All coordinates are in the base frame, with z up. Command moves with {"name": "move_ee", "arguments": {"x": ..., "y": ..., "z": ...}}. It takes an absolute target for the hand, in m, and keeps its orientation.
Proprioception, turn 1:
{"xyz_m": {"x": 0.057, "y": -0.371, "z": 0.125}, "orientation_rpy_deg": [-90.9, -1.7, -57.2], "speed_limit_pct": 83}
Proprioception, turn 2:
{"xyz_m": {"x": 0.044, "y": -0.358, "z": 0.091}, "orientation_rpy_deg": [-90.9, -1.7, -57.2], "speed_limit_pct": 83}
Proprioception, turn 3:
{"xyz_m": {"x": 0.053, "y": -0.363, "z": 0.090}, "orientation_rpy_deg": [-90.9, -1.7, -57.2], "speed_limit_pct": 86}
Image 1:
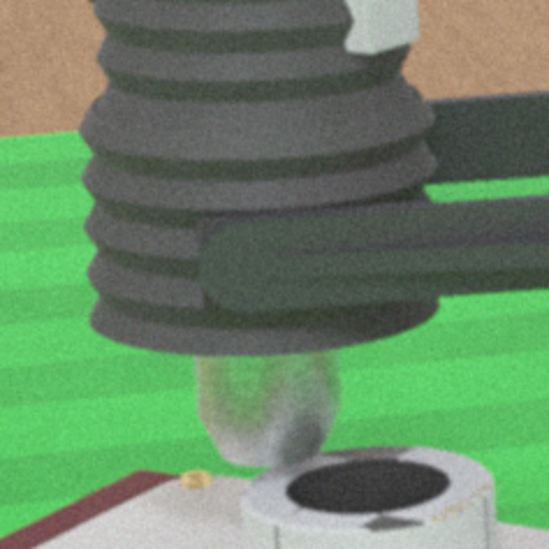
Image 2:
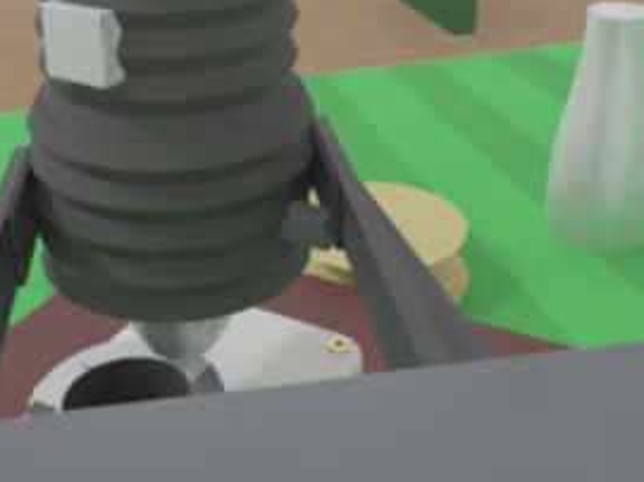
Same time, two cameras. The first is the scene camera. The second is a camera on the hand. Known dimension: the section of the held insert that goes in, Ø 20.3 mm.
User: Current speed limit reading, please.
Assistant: 86%

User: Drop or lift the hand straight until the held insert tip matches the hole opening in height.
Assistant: {"name": "move_ee", "arguments": {"x": 0.053, "y": -0.363, "z": 0.087}}

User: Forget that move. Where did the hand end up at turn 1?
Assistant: {"x": 0.057, "y": -0.371, "z": 0.125}

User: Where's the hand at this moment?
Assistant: {"x": 0.053, "y": -0.363, "z": 0.090}

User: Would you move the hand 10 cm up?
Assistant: {"name": "move_ee", "arguments": {"x": 0.053, "y": -0.363, "z": 0.190}}
